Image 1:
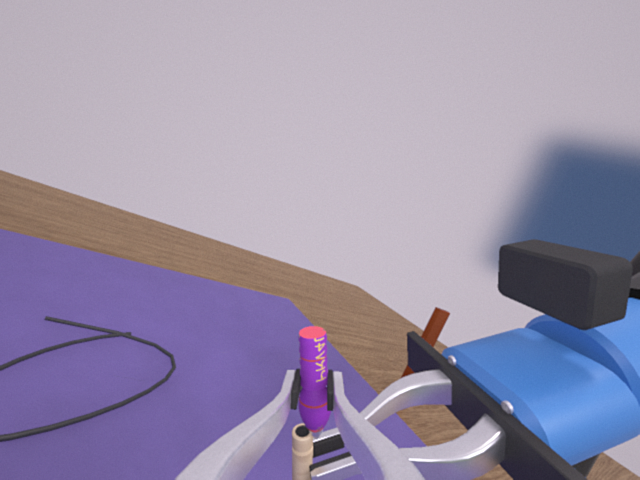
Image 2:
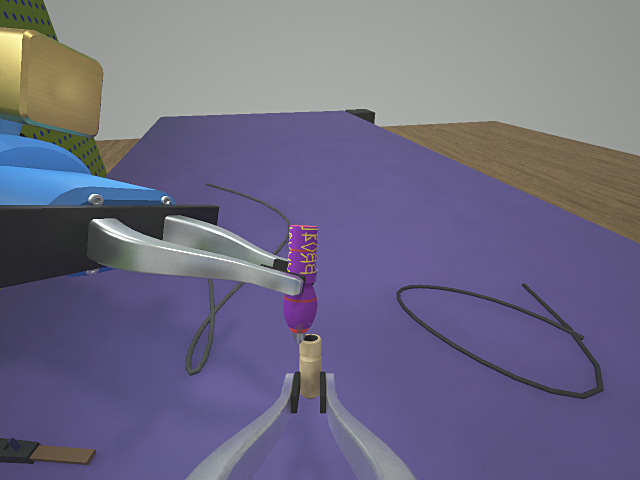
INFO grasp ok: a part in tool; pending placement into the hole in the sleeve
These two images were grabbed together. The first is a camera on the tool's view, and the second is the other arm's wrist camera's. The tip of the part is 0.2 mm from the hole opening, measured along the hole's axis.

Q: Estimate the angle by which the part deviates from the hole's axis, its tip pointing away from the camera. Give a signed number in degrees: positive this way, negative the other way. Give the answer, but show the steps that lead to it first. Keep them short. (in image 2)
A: Tip at (298, 342)
30 mm back along its center line: (302, 263)
If it were straight, that would be at (297, 264)
The difference has a component of 0.5 px further from the camera
At about 0.54 px/mm, that's 0.5 / 0.54 = 0.9 mm
Its back end leans asin(0.9 / 30) = 2° that way, so its tip points nearer to the camera
So: -2

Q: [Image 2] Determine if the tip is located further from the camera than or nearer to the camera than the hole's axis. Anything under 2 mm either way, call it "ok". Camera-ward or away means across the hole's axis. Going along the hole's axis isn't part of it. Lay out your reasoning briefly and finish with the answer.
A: Image 2: tip at (298, 342), hole at (310, 337)
Image 1: tip at (316, 436), hole at (302, 431)
Let g be the gap along the axis, d the offset away from image 2's camera, and s the offset to the right in image 2
s ≈ -4.5 mm
In image 2 it looks -1.6 mm out along the axis: 0.91 g + 0.42 d + 0.01 s = -1.6
In image 1 it looks 5.4 mm across the axis (right is positive): -0.96 d - 0.27 s = 5.4
Solving: g = 0.3 mm, d = -4.4 mm
So: nearer

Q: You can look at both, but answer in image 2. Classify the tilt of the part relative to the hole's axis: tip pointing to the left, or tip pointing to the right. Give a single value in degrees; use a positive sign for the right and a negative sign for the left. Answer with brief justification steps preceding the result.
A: Tip at (298, 342)
30 mm back along its center line: (302, 263)
If it were straight, that would be at (297, 264)
The difference has a component of 4.3 px to the right
At about 2.74 px/mm, that's 4.3 / 2.74 = 1.6 mm
Its back end leans asin(1.6 / 30) = 3° that way, so its tip points to the left
So: -3

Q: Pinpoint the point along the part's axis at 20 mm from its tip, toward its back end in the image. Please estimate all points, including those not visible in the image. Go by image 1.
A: (314, 390)

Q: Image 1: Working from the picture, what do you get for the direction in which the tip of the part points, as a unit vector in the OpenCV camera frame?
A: [0.03, 0.99, 0.16]

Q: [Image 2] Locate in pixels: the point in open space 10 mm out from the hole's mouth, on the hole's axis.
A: (310, 313)

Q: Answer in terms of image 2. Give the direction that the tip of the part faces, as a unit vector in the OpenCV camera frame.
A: [-0.05, 1.00, 0.08]

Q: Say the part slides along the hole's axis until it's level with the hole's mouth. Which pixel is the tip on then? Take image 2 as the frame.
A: (298, 343)

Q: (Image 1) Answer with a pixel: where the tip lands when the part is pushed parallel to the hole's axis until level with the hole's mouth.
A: (316, 437)
